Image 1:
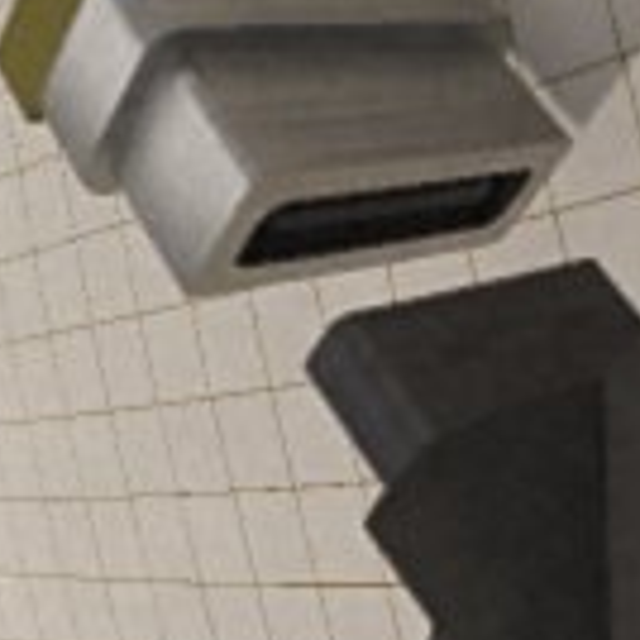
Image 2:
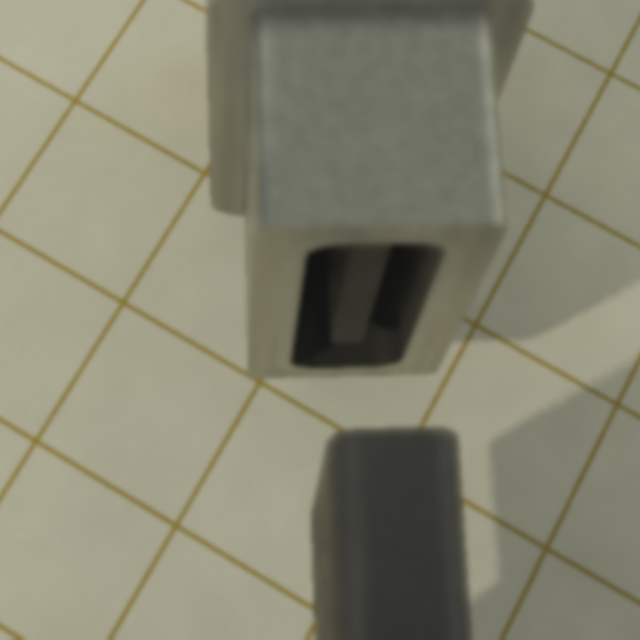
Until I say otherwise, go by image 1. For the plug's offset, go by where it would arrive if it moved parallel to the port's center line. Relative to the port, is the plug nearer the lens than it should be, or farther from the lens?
Nearer
